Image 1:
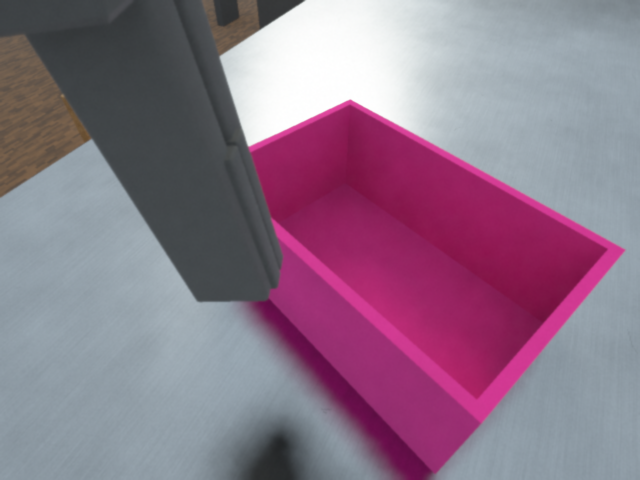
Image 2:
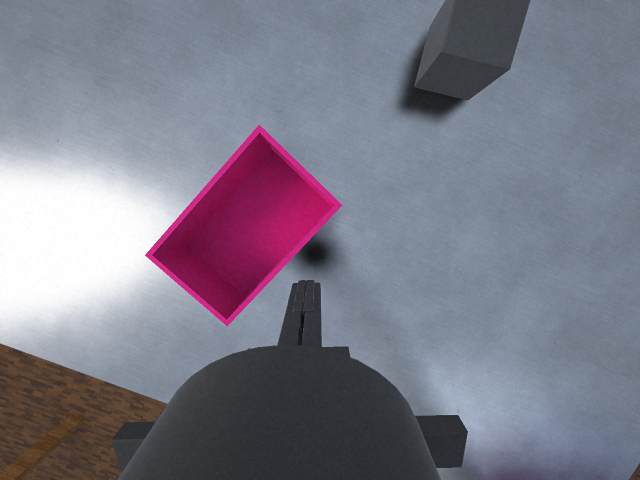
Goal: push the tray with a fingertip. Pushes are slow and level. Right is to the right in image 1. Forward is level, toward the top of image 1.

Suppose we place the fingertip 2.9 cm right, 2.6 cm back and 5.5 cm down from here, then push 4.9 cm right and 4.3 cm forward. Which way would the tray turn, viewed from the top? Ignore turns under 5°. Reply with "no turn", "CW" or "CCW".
CCW
